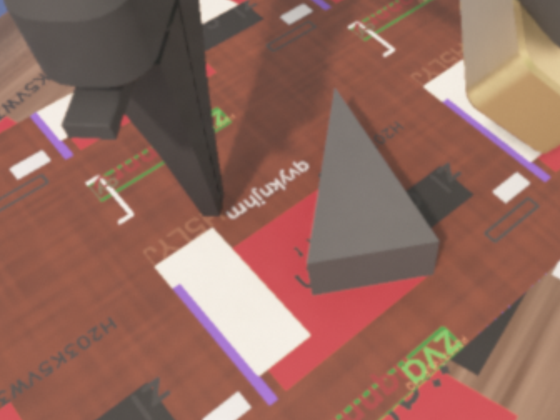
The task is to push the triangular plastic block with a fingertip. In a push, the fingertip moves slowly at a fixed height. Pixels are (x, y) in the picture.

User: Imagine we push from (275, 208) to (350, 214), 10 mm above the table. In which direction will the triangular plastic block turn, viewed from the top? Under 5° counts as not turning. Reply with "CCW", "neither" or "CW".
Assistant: neither
